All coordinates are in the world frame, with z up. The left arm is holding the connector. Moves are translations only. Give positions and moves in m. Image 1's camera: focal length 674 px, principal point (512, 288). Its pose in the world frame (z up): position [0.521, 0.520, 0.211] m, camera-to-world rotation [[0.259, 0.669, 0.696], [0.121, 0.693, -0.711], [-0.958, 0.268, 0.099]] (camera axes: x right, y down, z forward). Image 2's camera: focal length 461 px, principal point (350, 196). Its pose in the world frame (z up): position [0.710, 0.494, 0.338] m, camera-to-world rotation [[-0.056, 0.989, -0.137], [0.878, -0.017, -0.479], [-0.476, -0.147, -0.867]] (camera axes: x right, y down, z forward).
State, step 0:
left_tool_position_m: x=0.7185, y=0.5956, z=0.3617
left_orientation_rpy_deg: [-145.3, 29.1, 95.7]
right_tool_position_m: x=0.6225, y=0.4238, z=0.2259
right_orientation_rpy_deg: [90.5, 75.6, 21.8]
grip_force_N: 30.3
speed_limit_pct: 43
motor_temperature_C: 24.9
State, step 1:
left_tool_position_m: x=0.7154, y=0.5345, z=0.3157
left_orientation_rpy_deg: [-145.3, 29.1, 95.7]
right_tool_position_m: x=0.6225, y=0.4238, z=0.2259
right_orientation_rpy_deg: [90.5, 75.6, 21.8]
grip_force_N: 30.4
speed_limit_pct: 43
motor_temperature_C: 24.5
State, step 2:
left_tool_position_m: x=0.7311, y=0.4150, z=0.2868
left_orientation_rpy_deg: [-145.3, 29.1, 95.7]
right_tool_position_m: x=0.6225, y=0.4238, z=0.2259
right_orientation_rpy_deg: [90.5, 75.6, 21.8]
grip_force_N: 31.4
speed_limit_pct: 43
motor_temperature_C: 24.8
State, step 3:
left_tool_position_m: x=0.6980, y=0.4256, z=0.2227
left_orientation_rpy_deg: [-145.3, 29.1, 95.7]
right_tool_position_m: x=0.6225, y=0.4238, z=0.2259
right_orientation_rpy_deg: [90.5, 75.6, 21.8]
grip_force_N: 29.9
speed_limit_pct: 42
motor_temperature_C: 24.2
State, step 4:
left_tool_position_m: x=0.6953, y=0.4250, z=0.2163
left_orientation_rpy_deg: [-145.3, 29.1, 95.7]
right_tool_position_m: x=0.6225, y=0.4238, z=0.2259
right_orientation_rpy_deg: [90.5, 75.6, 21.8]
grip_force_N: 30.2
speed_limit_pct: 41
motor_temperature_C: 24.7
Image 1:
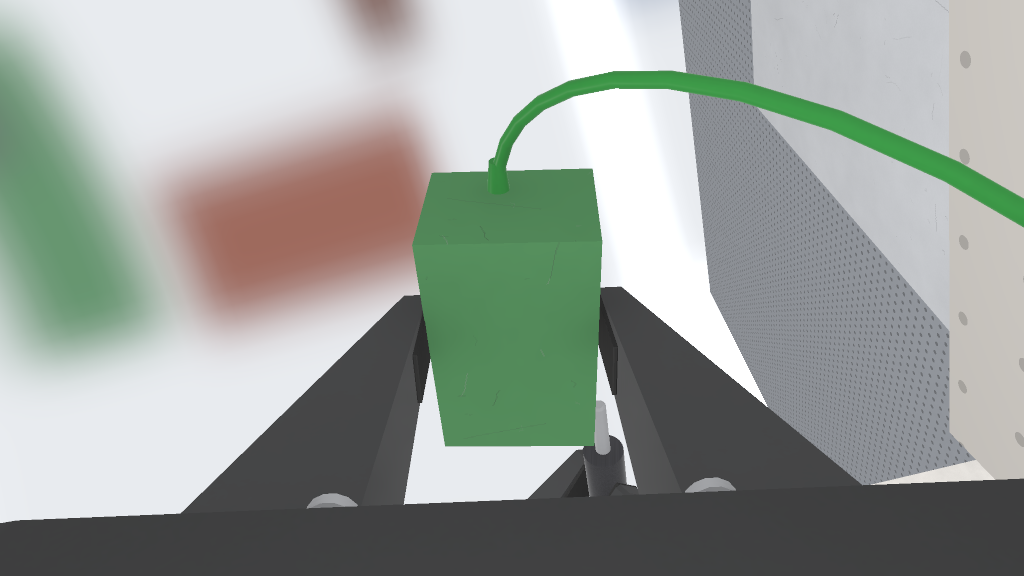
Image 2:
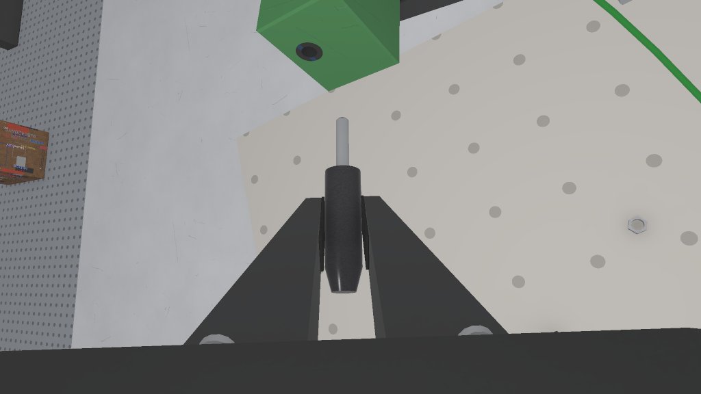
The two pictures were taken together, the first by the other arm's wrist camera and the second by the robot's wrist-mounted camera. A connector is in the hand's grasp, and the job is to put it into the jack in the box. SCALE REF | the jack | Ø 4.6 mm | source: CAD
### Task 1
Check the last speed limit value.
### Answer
41%
